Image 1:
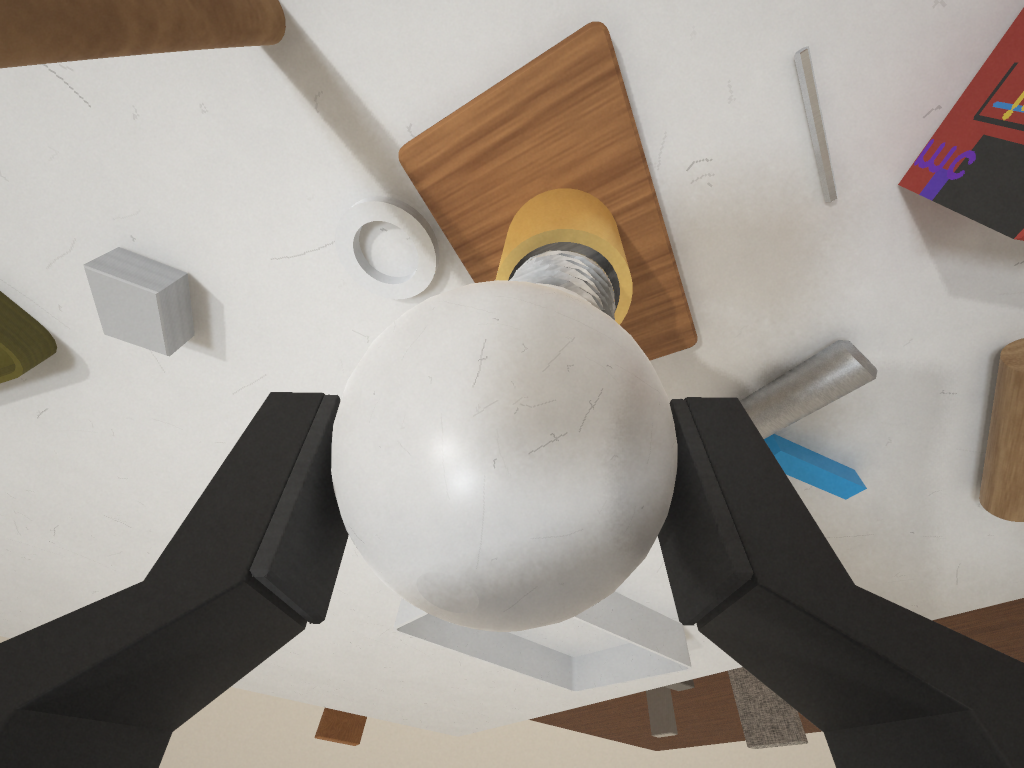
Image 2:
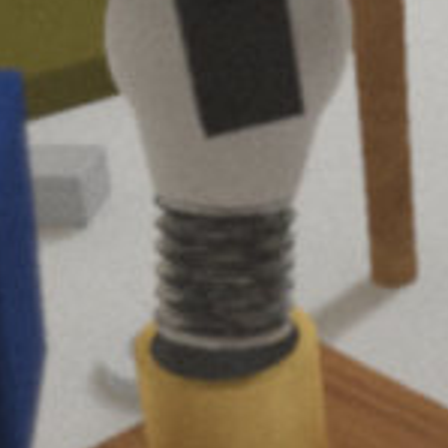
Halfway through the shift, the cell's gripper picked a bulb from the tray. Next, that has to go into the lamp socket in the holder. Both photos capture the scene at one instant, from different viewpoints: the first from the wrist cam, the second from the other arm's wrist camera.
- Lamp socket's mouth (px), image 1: [561, 297]
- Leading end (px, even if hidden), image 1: [561, 302]
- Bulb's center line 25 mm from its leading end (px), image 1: [542, 349]
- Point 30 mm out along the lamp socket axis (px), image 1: [562, 376]
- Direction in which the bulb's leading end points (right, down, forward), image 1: [0.24, -0.52, 0.82]
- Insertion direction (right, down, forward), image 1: [0.09, -0.65, 0.75]
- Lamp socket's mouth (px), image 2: [224, 339]
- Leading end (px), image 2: [223, 326]
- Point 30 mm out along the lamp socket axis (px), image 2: [206, 190]
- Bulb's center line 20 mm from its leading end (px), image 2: [225, 219]
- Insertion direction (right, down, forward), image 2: [0.10, 0.90, 0.42]
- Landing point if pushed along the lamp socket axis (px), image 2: [225, 339]
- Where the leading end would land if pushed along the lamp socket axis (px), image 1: [561, 296]
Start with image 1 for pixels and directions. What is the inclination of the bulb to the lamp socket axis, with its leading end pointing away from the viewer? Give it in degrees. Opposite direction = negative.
+9
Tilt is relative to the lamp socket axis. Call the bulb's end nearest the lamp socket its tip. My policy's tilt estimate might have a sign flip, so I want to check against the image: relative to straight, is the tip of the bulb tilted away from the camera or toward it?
The tip is tilted away from the camera.
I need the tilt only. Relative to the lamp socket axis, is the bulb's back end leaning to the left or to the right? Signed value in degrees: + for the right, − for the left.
-8
